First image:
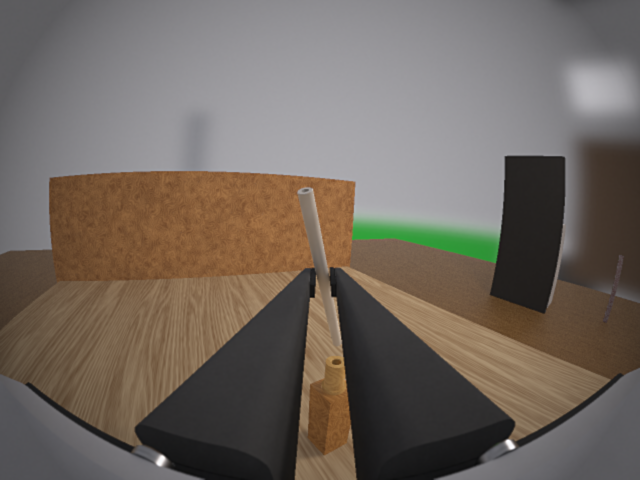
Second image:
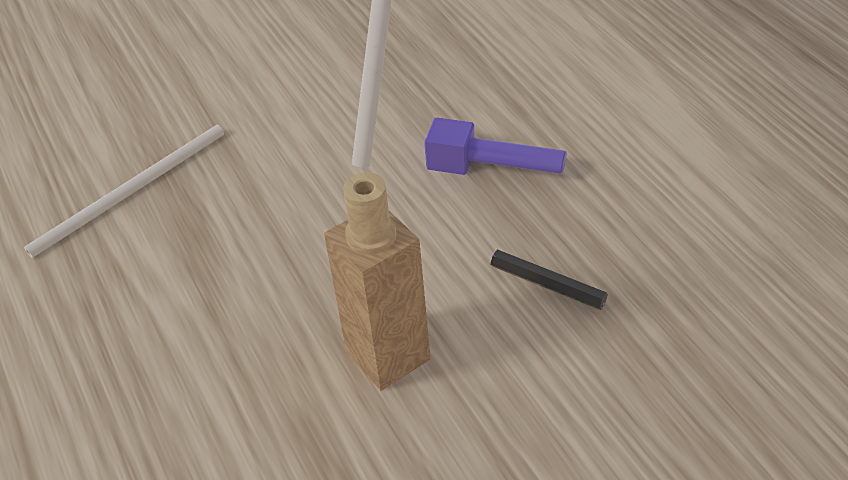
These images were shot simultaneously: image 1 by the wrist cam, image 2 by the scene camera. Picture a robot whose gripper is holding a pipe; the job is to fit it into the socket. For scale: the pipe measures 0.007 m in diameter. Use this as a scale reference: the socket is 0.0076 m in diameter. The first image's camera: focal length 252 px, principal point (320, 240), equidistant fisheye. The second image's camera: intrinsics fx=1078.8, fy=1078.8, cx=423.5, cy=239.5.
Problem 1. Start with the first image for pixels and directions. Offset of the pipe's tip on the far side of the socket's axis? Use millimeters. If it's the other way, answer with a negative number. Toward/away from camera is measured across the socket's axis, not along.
+4.1
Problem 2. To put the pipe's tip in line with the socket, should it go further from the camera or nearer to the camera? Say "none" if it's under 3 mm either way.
nearer
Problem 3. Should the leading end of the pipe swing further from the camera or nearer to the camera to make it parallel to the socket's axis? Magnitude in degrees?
28° nearer
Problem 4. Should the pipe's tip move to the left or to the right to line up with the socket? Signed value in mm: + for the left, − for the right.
-0.8
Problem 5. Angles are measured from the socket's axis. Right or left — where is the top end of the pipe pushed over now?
It is pushed over to the left.
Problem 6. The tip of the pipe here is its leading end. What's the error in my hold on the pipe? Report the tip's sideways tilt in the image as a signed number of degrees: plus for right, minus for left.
9°
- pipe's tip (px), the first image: (337, 342)
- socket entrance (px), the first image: (336, 361)
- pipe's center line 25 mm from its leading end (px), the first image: (333, 324)
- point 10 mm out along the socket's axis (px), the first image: (337, 351)
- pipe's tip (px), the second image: (360, 164)
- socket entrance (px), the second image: (364, 186)
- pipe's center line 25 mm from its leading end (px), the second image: (369, 99)
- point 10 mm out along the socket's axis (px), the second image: (361, 167)
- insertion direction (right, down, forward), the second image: [0.06, 0.68, 0.73]
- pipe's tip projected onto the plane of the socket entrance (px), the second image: (365, 194)
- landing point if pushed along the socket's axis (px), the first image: (335, 358)
